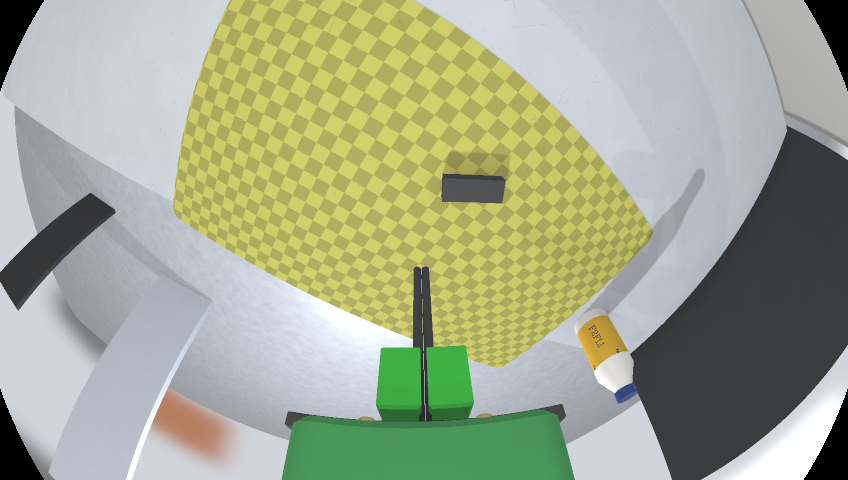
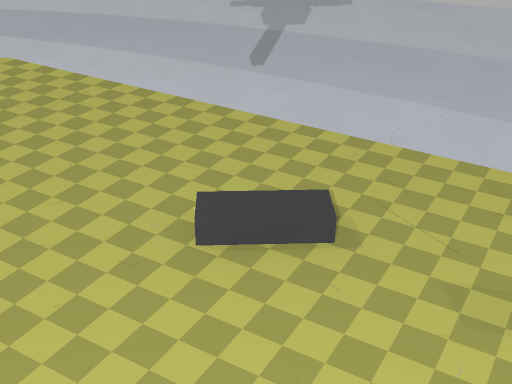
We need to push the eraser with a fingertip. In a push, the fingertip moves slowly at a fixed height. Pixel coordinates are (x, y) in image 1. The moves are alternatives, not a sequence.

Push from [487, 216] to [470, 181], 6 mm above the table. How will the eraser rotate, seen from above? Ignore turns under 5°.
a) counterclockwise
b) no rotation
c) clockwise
a

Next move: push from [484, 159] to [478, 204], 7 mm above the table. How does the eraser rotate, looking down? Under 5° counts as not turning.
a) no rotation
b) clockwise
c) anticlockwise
b

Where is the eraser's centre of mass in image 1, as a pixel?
[472, 188]

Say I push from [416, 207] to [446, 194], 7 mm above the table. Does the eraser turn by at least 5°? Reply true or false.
false

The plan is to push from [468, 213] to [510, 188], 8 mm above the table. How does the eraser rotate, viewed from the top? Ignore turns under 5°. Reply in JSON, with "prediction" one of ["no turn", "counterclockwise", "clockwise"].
{"prediction": "counterclockwise"}

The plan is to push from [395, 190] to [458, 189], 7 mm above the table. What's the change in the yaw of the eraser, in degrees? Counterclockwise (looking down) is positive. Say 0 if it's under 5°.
0
